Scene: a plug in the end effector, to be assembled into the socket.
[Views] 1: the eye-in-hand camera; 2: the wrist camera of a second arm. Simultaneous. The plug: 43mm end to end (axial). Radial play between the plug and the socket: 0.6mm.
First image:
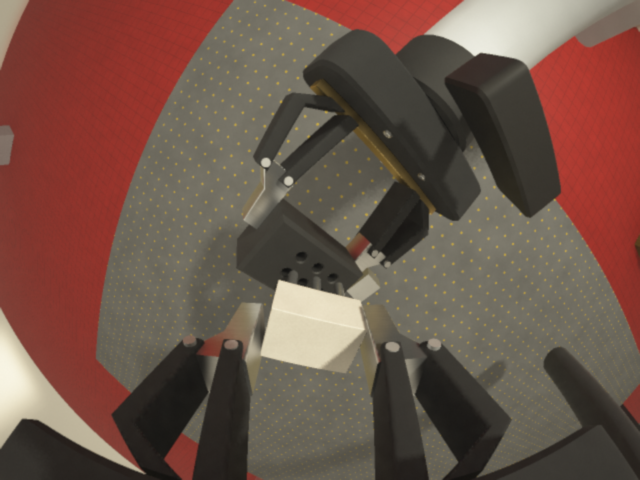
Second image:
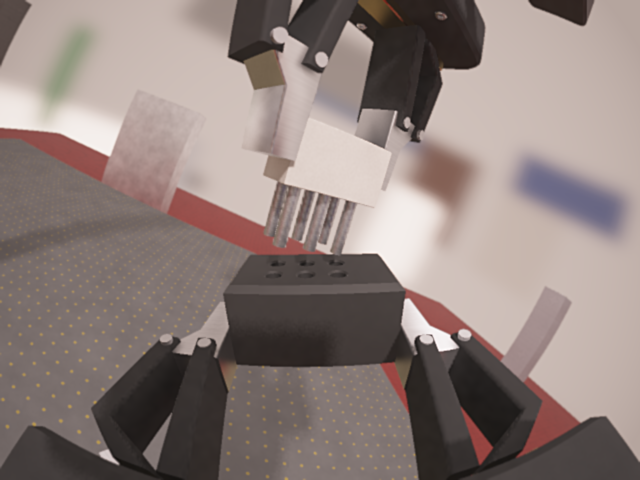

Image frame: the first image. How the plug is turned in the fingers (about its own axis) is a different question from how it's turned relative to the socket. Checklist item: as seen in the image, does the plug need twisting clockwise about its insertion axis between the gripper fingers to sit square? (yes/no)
No
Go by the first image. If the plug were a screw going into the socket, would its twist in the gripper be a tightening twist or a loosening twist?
It would be a tightening twist of 15 degrees.
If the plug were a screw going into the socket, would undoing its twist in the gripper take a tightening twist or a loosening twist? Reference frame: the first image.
It would take a loosening twist of 15 degrees.
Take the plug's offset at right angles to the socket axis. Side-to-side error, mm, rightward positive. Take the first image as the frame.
-1.5 mm
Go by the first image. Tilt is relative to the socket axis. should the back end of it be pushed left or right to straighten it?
right
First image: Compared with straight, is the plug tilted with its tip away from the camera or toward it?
It's tilted with its tip away from the camera.
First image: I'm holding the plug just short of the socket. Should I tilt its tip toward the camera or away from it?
Toward the camera.
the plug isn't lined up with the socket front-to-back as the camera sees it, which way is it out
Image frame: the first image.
back, away from the camera
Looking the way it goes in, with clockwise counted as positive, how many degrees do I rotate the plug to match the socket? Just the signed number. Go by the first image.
+26
